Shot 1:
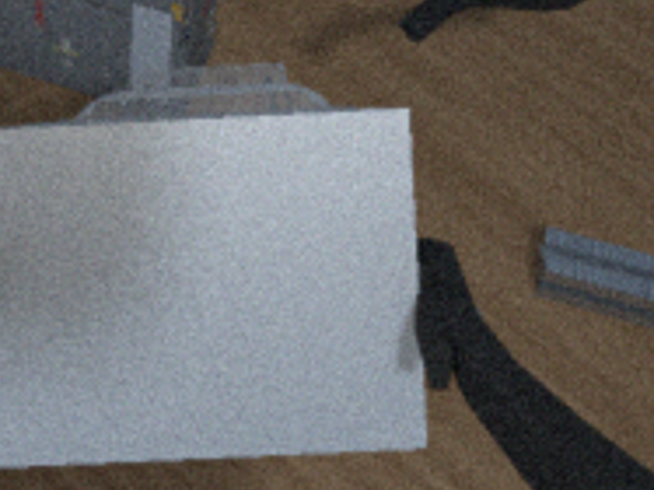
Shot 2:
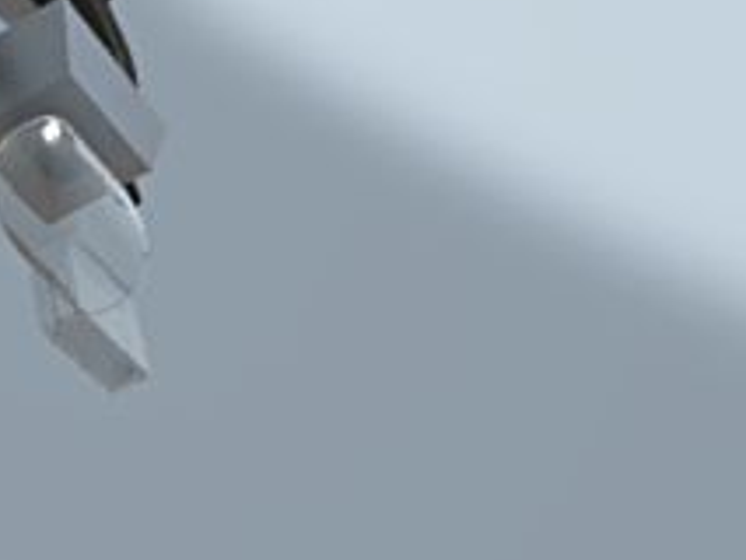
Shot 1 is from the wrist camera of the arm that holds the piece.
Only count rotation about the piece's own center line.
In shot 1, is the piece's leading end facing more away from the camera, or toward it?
away

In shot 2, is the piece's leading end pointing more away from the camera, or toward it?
toward

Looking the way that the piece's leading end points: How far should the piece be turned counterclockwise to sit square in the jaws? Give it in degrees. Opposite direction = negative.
-7

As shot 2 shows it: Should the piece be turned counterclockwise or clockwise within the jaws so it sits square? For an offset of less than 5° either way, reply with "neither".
counterclockwise
